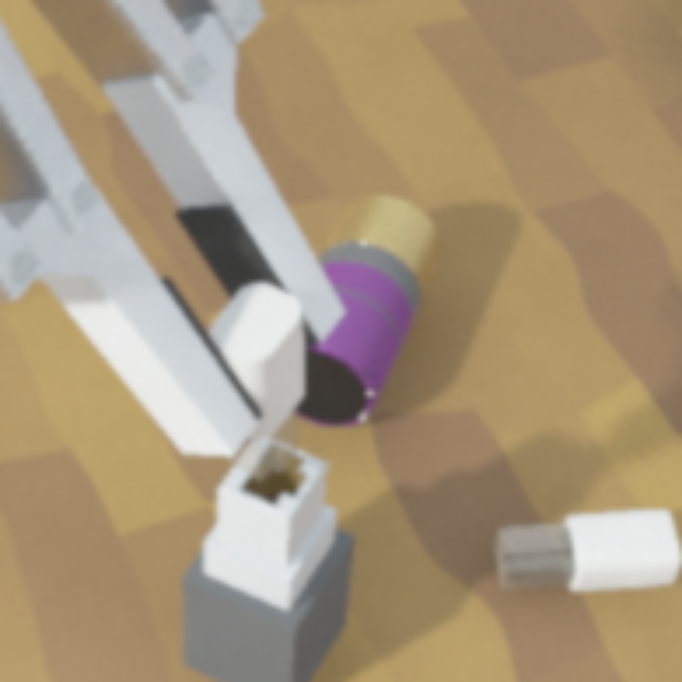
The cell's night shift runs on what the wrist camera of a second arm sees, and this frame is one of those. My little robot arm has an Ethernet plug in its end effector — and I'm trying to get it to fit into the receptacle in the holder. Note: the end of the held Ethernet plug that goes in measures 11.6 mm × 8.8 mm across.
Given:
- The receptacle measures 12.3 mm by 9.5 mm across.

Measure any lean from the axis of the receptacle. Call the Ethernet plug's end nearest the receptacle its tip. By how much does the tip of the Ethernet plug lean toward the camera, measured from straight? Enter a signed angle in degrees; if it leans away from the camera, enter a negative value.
-5°
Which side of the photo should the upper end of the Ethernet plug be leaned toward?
The right.
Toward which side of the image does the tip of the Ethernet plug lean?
Right
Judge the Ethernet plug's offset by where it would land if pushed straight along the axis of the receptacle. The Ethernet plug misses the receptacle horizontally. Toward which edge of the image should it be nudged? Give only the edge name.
right
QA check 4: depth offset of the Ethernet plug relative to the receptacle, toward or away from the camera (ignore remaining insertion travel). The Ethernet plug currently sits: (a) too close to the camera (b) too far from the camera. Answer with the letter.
a
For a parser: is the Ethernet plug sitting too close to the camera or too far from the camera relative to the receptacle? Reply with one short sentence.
It is too close to the camera.
